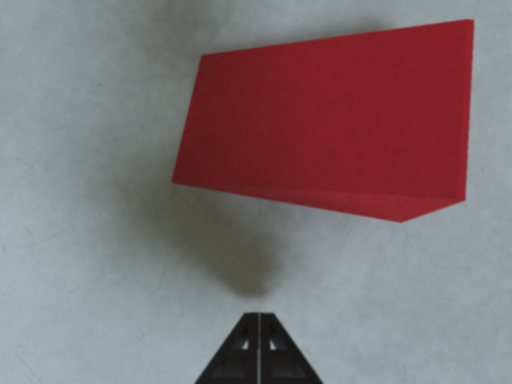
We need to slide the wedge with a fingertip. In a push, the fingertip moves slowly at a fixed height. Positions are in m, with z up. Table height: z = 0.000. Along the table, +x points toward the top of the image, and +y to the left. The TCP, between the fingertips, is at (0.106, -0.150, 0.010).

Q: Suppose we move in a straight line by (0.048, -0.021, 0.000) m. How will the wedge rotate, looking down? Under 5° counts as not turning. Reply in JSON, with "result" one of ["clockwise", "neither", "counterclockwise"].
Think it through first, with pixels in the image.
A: The push goes from (259, 320) to (318, 173).
In the image, it goes mostly up.
The center of mass is at (335, 127). Projected to the push's height, it's at (333, 131).
The push's line passes through the center of mass.
Pushing up, through the center of mass, slides it with almost no turn.
Answer: {"result": "neither"}
